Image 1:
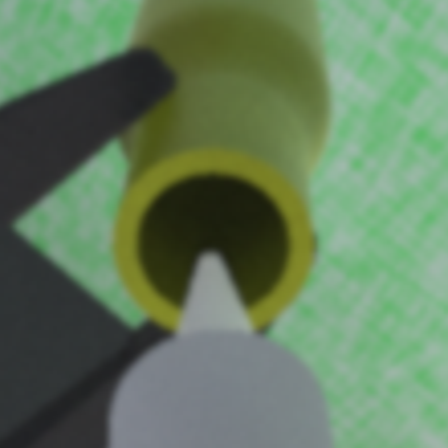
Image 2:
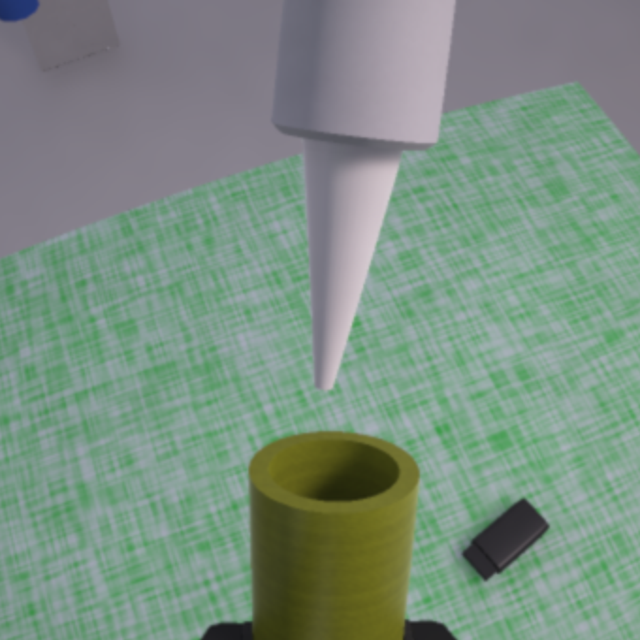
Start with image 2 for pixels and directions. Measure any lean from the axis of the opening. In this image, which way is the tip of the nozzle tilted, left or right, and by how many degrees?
Left, 5.5 degrees

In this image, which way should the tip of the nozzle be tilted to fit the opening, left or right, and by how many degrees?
Right, 5.5 degrees

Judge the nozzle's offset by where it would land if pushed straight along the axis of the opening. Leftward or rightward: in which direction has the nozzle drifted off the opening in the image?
Leftward

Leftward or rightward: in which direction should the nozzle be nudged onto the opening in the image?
Rightward

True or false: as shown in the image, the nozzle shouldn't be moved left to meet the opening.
True

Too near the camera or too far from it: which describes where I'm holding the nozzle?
Too far from it.

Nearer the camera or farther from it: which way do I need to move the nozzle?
Nearer the camera.

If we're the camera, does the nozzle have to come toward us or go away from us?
toward us
